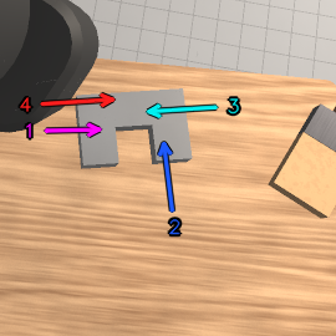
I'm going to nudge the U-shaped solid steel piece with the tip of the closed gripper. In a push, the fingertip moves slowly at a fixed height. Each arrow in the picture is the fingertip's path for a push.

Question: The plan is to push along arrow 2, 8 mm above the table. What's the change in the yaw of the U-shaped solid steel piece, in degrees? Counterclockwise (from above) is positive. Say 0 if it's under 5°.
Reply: 20

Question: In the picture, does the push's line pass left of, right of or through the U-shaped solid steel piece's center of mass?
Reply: Right of it

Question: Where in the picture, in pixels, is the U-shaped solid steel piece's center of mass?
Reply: (131, 125)

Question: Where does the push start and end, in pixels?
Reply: From (172, 210) to (163, 143)
